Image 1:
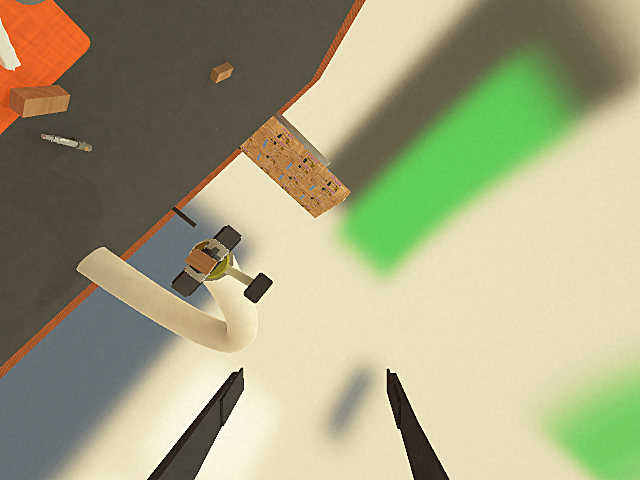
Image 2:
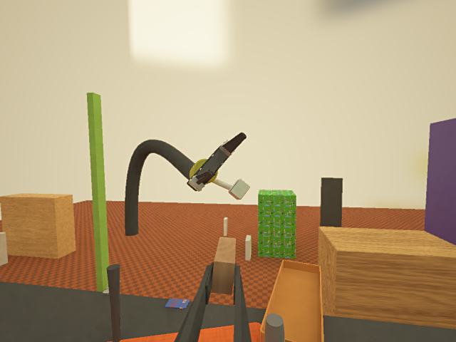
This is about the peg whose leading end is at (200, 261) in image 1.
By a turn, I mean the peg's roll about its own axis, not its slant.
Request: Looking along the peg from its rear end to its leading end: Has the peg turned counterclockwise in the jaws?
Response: no

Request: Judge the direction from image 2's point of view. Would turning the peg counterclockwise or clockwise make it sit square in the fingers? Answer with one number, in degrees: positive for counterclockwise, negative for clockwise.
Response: +5.8

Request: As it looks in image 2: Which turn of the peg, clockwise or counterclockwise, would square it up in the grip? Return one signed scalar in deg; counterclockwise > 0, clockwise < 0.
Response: +5.8

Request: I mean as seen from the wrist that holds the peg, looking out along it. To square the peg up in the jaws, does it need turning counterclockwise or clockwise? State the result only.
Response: counterclockwise

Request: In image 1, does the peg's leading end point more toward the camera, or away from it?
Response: toward
